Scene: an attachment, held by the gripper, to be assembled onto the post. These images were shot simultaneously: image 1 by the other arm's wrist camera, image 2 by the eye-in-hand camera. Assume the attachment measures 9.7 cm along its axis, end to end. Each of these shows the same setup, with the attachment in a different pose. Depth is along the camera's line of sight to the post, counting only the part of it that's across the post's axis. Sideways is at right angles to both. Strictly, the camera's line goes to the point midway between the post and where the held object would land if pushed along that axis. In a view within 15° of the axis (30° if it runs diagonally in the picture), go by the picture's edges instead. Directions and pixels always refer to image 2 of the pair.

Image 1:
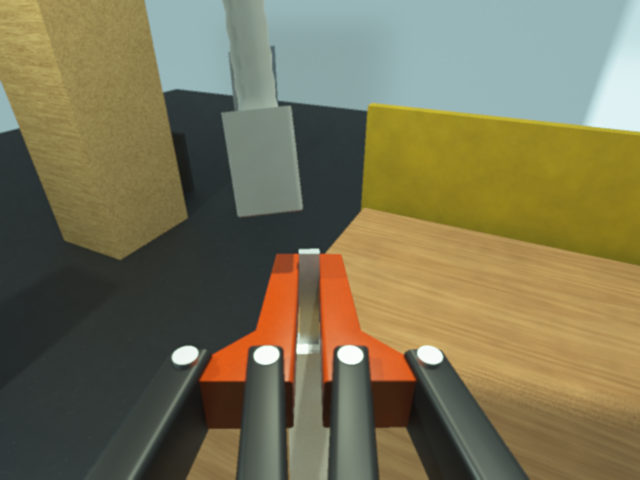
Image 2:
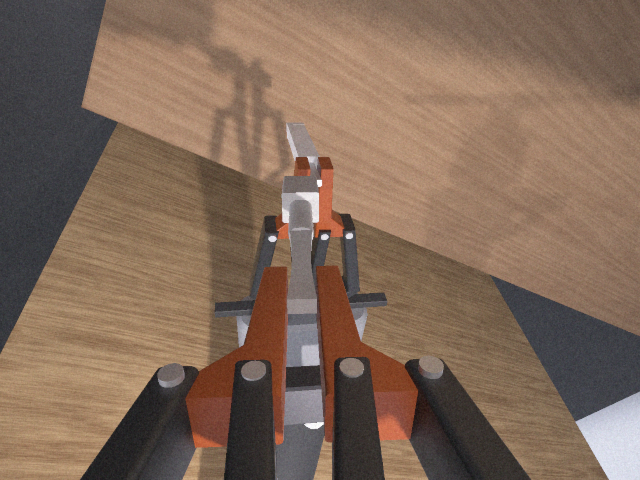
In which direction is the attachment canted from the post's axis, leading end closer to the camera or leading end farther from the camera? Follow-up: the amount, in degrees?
Farther, 6°
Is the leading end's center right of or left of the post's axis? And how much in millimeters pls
Left, 8.7 mm
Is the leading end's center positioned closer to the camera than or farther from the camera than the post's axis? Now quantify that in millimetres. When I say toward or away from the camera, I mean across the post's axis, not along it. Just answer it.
Closer, 4.6 mm
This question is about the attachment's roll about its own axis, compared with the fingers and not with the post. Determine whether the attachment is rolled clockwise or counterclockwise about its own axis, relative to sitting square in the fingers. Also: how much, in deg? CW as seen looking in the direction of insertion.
0°

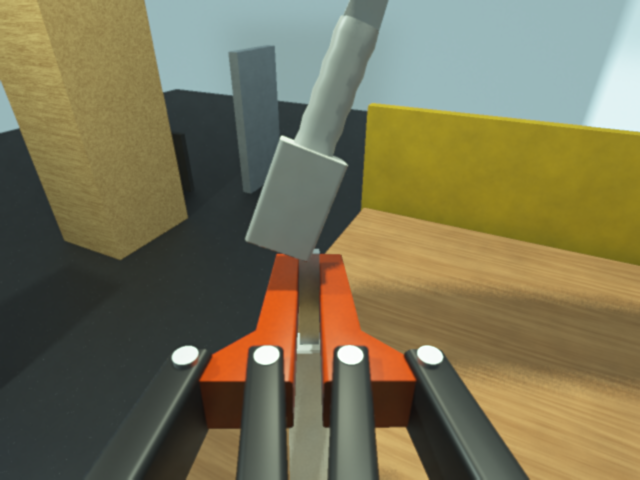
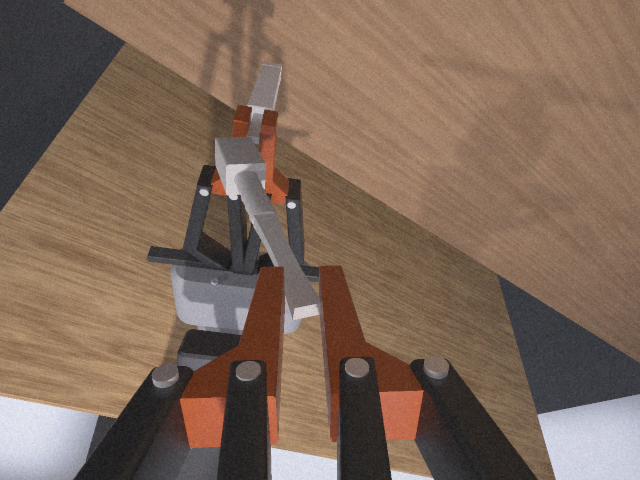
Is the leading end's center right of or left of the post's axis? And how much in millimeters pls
Left, 6.6 mm
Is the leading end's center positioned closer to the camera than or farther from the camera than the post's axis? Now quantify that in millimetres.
Farther, 6.8 mm
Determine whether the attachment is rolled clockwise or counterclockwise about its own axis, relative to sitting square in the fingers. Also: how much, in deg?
Clockwise, 8°
